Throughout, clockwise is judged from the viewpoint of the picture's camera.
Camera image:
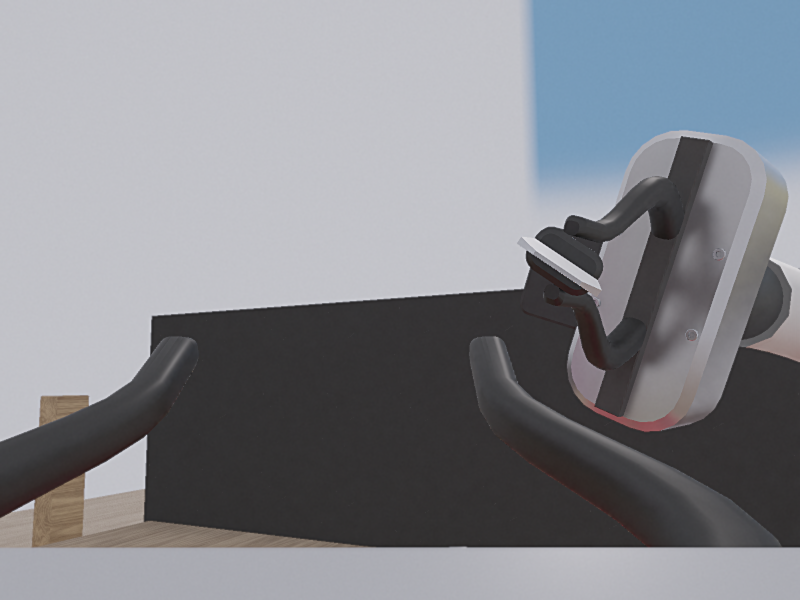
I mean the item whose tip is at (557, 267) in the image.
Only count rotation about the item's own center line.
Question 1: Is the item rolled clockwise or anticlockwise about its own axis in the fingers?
clockwise
